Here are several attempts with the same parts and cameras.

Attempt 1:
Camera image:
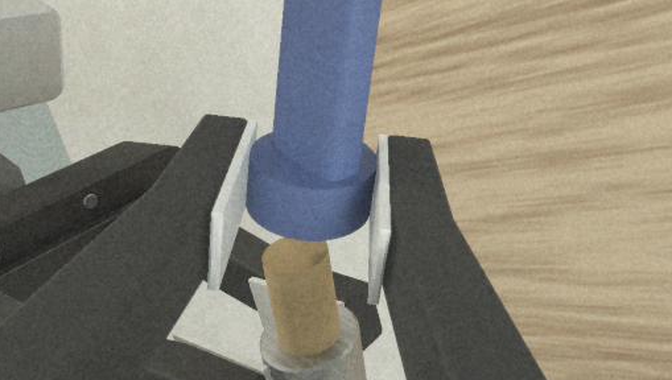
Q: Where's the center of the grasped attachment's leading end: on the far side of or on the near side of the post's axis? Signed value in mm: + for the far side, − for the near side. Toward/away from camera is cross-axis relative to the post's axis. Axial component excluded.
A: -2.5
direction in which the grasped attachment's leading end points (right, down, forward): [-0.15, 0.92, 0.36]

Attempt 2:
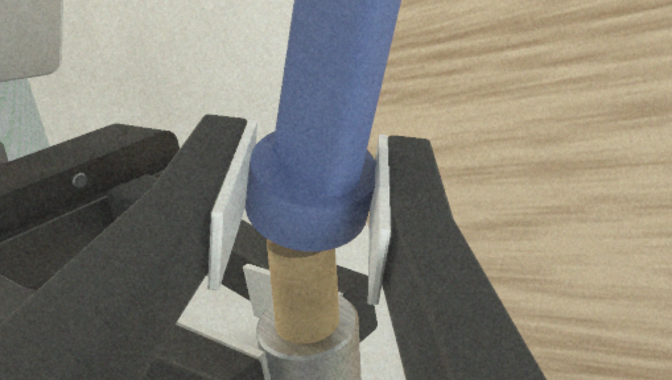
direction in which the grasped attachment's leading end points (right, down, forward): [-0.21, 0.84, 0.50]

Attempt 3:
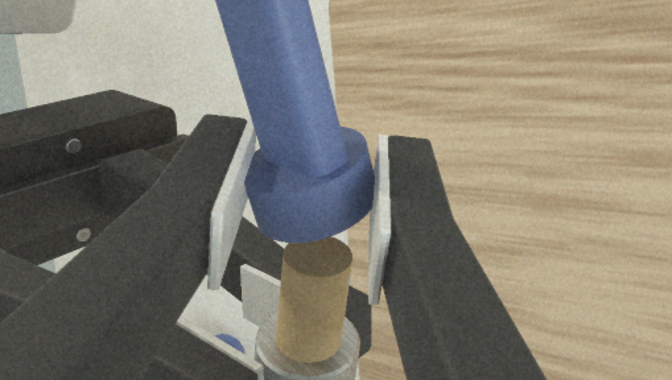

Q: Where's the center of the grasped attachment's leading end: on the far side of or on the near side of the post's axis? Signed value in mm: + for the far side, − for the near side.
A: 4.1
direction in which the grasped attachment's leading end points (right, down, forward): [0.18, 0.90, 0.38]

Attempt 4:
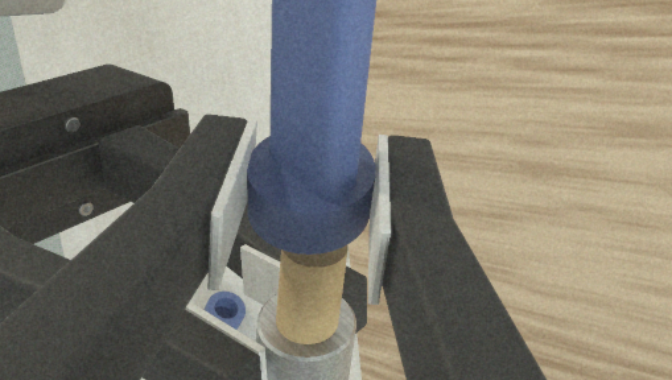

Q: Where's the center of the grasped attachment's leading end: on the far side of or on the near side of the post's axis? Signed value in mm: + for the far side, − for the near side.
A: 0.3
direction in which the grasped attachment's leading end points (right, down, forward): [-0.12, 0.82, 0.56]

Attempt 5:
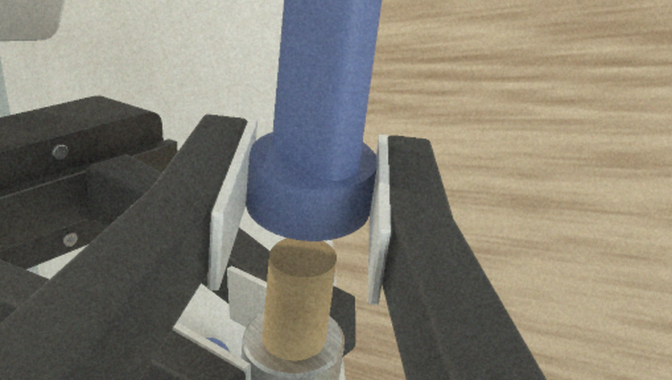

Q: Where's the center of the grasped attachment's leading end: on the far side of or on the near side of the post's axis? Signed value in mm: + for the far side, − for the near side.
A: 0.0
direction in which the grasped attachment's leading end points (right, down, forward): [-0.15, 0.92, 0.36]

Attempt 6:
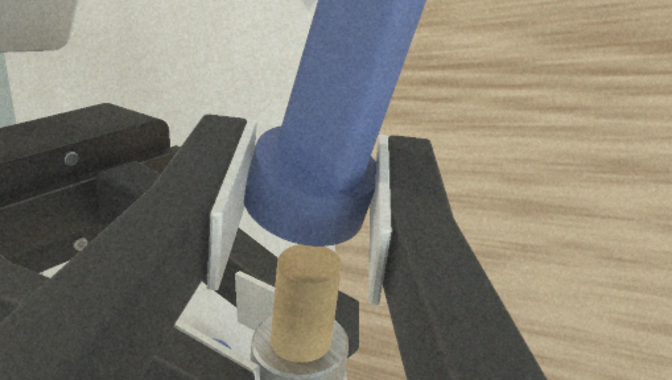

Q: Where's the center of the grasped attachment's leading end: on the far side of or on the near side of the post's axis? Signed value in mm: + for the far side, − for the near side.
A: -4.7
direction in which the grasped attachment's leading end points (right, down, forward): [-0.31, 0.87, 0.39]

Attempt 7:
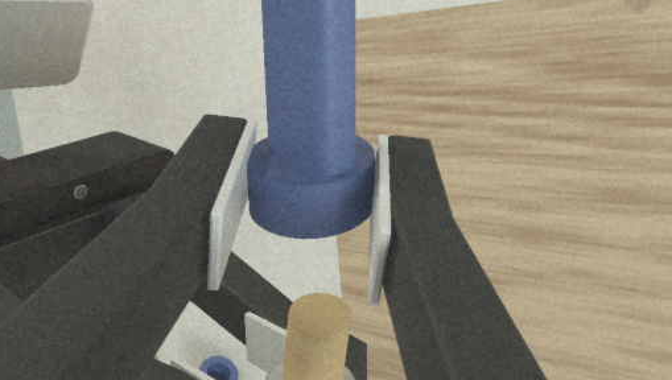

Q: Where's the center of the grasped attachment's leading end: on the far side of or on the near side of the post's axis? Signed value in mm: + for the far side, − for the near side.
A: -3.7
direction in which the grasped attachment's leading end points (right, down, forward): [-0.02, 0.94, 0.34]

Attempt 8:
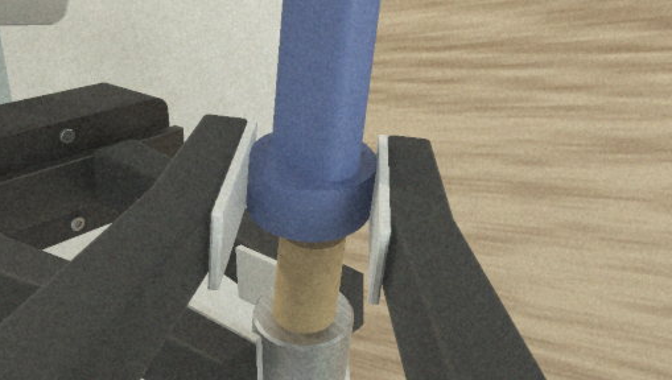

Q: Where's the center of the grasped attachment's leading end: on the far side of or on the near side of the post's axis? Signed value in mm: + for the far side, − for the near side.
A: -2.7
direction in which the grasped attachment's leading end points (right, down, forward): [-0.14, 0.92, 0.37]
